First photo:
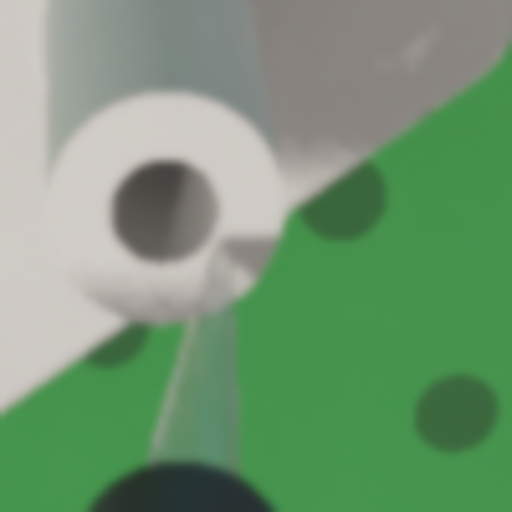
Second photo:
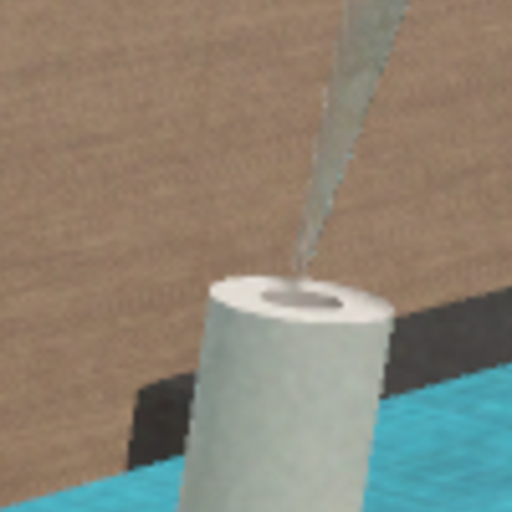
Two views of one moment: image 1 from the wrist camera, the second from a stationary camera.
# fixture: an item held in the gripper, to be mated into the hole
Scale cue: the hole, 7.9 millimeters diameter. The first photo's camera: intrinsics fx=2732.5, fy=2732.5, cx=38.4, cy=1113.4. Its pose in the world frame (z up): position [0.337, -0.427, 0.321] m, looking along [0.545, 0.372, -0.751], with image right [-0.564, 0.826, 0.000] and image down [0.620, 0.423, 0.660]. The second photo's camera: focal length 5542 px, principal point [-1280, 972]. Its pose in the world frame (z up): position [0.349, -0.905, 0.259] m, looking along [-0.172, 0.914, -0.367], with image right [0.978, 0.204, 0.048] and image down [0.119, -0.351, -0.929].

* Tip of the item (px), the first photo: [221, 254]
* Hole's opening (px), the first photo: [164, 212]
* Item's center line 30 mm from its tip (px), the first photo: [191, 482]
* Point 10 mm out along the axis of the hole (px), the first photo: [169, 272]
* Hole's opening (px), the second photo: [301, 299]
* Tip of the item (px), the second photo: [297, 271]
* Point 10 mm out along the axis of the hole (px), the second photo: [318, 195]
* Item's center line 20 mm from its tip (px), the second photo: [356, 69]
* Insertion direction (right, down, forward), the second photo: [-0.05, 0.93, 0.37]
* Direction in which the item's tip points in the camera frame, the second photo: [-0.15, 0.89, 0.43]
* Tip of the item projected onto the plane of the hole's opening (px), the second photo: [295, 287]
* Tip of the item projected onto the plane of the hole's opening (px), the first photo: [220, 244]

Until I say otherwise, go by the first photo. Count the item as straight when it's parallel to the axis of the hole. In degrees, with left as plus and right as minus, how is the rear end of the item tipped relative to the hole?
+6.7°

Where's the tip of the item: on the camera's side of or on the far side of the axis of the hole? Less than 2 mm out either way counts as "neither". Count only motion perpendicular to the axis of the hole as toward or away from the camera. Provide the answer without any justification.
Far side

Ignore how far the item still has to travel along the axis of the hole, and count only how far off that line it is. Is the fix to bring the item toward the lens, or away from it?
Toward the lens, 3 mm.

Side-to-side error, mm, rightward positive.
4 mm

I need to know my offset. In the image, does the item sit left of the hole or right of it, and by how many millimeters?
Right of it, 4 mm

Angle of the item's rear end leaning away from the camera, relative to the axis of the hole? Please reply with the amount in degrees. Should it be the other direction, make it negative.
+2.8

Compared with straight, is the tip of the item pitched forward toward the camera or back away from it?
The tip is pitched forward toward the camera.
